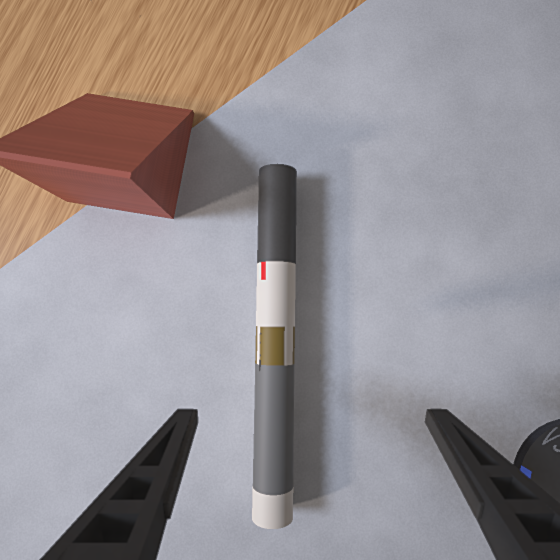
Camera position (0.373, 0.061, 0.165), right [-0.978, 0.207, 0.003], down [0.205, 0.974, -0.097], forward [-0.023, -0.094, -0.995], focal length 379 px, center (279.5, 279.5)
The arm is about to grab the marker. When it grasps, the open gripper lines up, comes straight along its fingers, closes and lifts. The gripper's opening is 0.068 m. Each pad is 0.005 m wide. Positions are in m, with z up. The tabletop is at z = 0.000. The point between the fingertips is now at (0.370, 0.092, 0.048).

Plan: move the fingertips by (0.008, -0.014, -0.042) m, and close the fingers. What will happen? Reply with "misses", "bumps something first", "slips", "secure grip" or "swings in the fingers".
secure grip

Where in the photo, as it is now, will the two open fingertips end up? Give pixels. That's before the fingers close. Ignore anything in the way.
(194, 359) and (359, 359)

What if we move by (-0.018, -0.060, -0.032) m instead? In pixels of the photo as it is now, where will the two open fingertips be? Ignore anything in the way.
(230, 233) and (400, 234)
